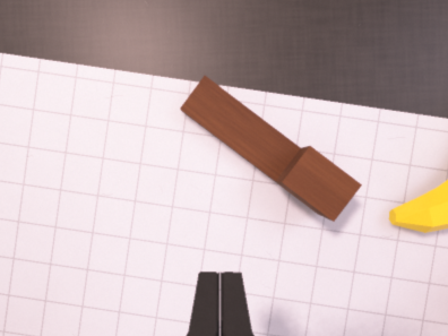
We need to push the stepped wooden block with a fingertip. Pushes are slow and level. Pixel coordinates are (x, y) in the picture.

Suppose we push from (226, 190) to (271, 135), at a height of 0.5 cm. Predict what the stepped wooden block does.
It slides, and turns clockwise by about 35° (seen from above).
